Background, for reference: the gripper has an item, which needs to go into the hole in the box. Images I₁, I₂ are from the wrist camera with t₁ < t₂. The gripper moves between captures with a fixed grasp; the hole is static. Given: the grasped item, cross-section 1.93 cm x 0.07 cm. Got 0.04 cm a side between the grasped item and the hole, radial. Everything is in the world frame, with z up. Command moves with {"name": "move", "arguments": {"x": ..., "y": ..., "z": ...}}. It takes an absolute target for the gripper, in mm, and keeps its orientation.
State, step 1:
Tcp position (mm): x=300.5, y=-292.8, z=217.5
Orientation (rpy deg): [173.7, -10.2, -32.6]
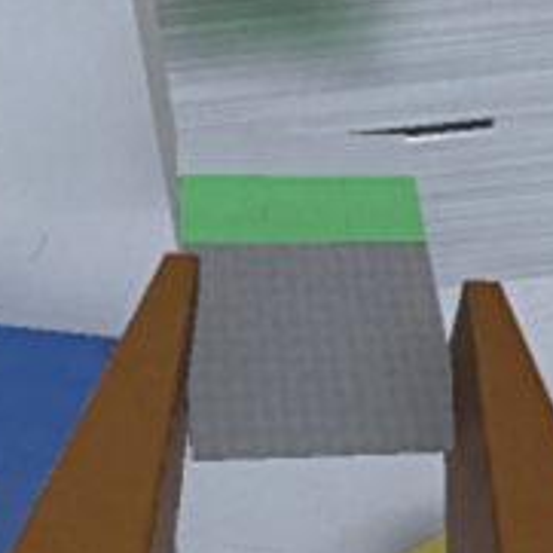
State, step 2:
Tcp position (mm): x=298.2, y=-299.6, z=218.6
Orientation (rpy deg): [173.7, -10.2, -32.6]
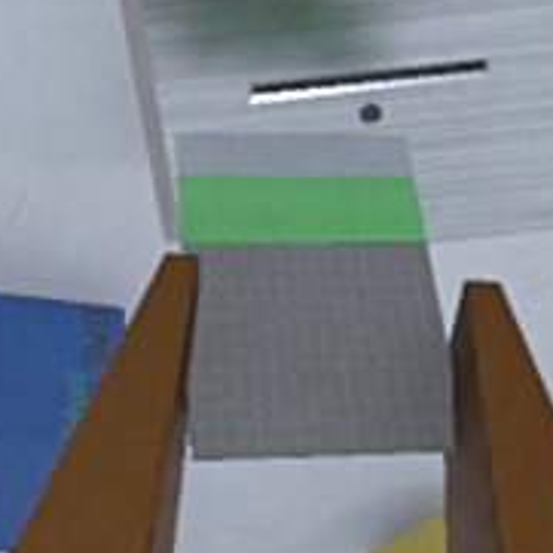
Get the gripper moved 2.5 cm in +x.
{"name": "move", "arguments": {"x": 323.2, "y": -299.6, "z": 218.6}}

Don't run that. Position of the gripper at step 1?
x=300.5, y=-292.8, z=217.5
